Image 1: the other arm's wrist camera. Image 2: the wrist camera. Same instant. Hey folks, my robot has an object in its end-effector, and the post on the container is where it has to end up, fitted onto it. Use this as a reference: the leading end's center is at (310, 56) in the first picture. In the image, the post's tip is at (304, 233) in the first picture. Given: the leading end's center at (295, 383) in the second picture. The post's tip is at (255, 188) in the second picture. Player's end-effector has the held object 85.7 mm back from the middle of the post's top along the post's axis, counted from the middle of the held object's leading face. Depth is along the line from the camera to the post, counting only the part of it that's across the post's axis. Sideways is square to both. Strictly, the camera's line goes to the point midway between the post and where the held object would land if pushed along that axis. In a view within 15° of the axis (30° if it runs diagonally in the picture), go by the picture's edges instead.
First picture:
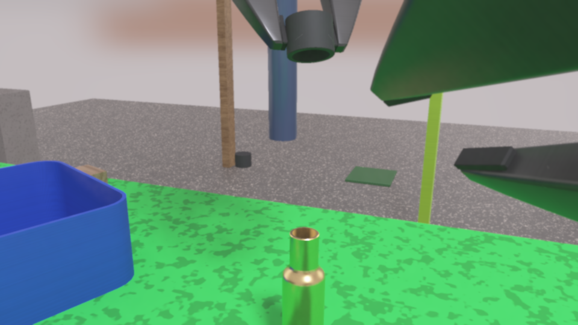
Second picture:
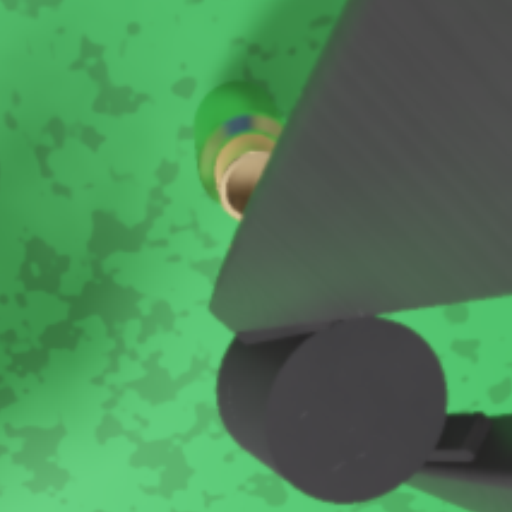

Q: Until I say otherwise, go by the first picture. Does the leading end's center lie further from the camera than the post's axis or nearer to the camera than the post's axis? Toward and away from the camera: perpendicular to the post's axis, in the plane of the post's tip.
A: nearer
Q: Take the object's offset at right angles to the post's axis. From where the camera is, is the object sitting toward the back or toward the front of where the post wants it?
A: front
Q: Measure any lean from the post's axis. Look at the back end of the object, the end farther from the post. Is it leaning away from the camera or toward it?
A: Away
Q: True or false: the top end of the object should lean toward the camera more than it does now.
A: True
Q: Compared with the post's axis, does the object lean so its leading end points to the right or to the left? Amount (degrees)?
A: 4° right
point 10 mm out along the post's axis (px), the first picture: (304, 214)
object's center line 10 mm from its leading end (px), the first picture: (309, 33)
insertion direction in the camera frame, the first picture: [-0.01, 0.96, 0.28]
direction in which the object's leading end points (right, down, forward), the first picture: [0.05, 1.00, -0.08]
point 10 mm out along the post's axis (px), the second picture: (259, 201)
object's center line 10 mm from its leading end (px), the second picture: (331, 400)
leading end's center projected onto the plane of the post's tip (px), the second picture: (245, 201)
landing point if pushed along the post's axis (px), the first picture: (307, 235)
